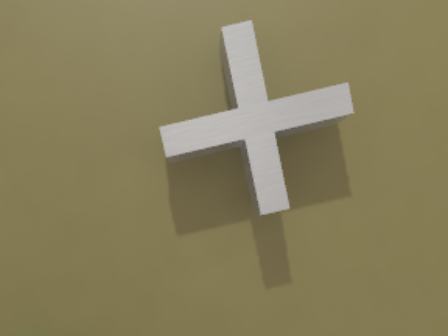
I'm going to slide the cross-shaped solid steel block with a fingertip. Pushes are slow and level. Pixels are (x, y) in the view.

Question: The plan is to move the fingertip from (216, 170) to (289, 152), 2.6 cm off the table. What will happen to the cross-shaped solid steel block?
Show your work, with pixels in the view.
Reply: In the view, it goes mostly right.
The center of mass is at (253, 125).
The push's line passes below the center of mass.
Pushing right, below the center of mass, turns it counterclockwise.
Answer: It slides, and turns counterclockwise by about 25° (seen from above).
